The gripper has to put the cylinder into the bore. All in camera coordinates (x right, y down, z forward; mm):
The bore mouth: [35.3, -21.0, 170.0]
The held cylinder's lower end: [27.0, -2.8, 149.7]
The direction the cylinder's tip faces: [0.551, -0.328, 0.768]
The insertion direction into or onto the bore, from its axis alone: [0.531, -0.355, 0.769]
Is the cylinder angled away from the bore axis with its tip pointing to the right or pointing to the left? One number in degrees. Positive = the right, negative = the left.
+1.3

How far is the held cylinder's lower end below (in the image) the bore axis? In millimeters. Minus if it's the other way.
+8.0

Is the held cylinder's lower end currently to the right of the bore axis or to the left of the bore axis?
right

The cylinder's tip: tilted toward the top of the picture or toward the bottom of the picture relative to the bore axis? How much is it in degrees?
down, 1.4°
